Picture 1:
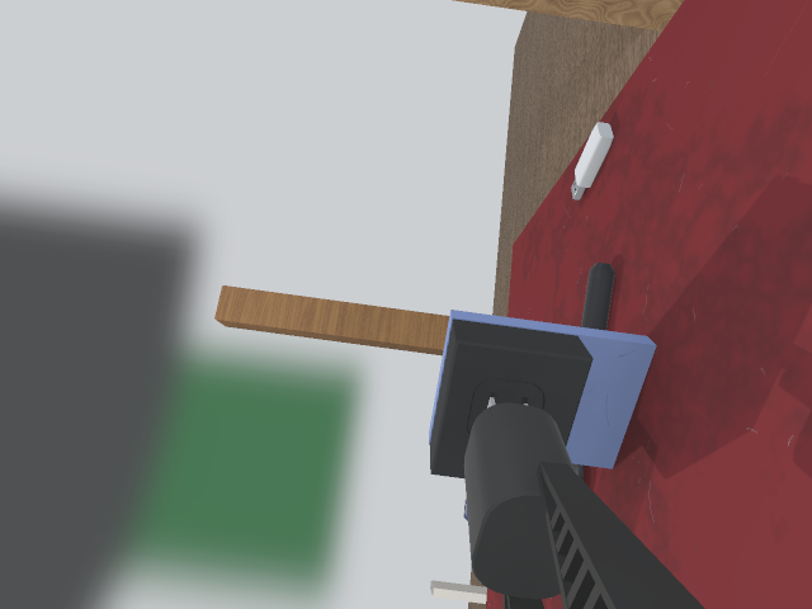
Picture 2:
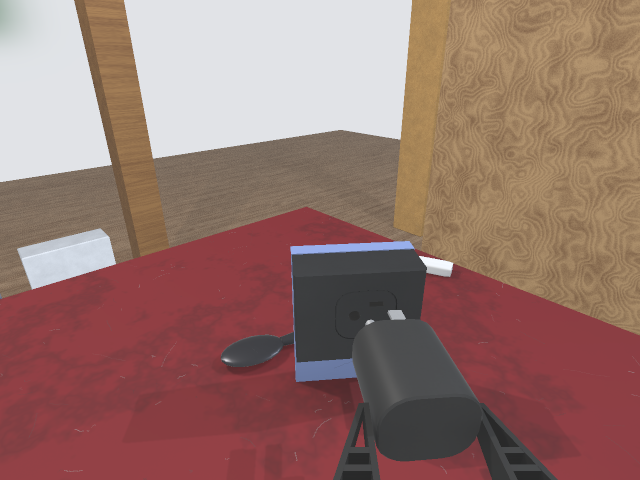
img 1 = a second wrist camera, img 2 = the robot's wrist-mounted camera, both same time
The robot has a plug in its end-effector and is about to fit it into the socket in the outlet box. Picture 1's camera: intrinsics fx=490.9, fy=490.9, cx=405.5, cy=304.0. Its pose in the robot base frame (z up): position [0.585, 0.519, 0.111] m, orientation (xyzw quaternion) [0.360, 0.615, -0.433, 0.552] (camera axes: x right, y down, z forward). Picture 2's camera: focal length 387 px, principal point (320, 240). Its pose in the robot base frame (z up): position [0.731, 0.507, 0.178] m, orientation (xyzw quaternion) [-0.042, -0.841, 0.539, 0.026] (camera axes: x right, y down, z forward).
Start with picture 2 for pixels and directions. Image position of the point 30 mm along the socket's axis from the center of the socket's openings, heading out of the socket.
(380, 356)
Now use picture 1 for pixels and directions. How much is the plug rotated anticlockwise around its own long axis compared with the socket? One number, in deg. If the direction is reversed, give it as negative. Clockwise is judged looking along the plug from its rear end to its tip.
-2
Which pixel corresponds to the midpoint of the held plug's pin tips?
(503, 418)
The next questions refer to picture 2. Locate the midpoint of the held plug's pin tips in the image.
(382, 322)
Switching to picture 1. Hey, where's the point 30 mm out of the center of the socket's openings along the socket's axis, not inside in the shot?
(518, 463)
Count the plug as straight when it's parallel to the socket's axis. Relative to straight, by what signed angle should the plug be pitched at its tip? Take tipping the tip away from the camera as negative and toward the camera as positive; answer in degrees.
+2°
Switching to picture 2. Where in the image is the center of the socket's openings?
(366, 315)
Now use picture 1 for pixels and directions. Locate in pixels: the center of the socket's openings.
(505, 413)
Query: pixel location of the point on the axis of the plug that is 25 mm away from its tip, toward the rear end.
(512, 461)
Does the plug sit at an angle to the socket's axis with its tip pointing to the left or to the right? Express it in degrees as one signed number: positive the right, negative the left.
1
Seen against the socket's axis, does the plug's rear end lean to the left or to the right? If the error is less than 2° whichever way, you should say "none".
none
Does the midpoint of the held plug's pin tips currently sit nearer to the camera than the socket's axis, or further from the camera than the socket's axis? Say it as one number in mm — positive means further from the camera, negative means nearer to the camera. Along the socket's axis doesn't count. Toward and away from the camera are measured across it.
-6.2
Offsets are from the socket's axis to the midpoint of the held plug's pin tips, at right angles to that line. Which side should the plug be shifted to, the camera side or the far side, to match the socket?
The far side, 6.2 mm.
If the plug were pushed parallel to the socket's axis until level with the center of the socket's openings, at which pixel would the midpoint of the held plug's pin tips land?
(499, 401)
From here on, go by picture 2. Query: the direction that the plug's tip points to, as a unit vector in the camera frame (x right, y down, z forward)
[-0.11, -0.39, 0.91]
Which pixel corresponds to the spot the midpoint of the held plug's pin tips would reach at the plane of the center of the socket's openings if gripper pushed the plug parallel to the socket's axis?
(376, 308)
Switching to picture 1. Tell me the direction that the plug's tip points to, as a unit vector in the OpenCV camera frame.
[0.06, -0.35, 0.94]
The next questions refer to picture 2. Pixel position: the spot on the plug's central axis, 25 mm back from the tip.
(397, 358)
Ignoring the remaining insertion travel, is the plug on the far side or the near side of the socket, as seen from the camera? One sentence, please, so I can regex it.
It is on the near side.
